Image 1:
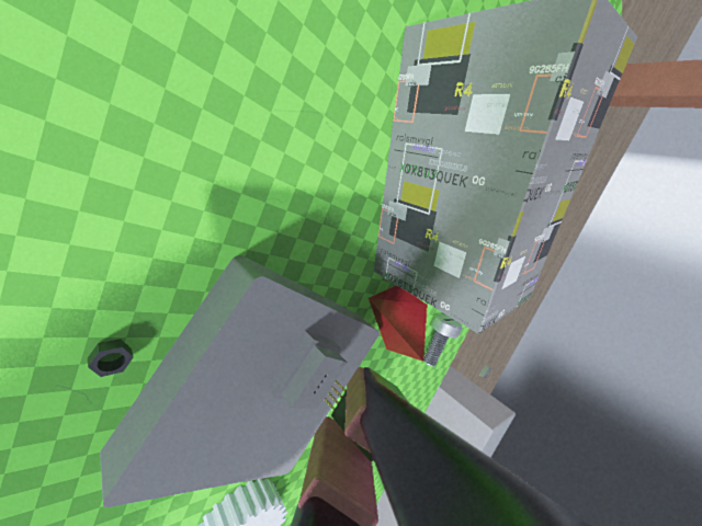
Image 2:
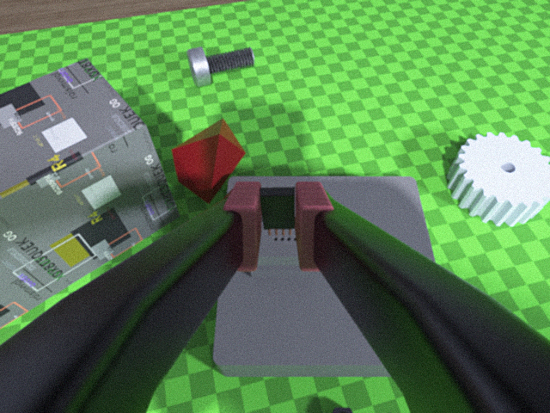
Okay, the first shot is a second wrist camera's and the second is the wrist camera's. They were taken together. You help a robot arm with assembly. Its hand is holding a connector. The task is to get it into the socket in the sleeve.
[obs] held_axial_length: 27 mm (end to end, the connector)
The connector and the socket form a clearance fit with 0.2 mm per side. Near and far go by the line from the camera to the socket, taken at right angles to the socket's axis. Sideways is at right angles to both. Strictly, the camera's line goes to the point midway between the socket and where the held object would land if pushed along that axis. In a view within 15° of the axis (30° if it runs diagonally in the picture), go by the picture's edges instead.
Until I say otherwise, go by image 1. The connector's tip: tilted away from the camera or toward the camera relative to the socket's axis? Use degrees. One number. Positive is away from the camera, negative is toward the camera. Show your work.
If it were straight, the connector would be seen about 60° from end-on
It's seen about 59° from end-on
Its rear end leans 60 - 59 = 1° toward the camera, so its tip points away from the camera
Answer: 1

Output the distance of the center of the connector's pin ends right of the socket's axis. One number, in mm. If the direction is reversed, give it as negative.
1.3

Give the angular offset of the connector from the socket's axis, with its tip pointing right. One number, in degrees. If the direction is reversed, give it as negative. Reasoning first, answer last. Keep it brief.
Tip at (330, 390)
10 mm back along its center line: (347, 408)
If it were straight, that would be at (346, 409)
The difference has a component of 1.0 px right
At about 2.97 px/mm, that's 1.0 / 2.97 = 0.3 mm
Its rear end leans asin(0.3 / 10) = 2° that way, so its tip points left
Answer: -2

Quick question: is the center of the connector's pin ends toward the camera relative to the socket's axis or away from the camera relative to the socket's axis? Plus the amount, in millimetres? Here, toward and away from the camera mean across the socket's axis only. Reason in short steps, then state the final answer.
Image 1: tip at (330, 390), socket at (320, 384)
Image 2: tip at (279, 234), socket at (285, 238)
Let g be the gap along the axis, d the offset away from image 1's camera, and s the offset to the right in image 1
s ≈ 1.3 mm
In image 1 it looks 4.1 mm out along the axis: 0.85 g + 0.53 d = 4.1
In image 2 it looks 1.6 mm out along the axis: 0.49 g + 0.82 d + 0.31 s = 1.6
Solving: g = 6.2 mm, d = -2.3 mm
Answer: toward, 2.3 mm
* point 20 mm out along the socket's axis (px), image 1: (352, 421)
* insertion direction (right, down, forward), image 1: [-0.63, -0.39, 0.67]
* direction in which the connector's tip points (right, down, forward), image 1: [-0.65, -0.36, 0.67]
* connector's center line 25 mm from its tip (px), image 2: (277, 195)
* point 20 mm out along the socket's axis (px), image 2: (286, 210)
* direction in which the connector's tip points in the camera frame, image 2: [0.04, 0.57, 0.82]
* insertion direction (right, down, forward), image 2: [0.00, 0.56, 0.83]
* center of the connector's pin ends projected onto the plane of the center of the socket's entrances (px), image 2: (279, 242)
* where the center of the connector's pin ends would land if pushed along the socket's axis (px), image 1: (320, 379)

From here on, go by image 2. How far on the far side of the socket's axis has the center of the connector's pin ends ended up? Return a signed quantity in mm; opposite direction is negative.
-1.8
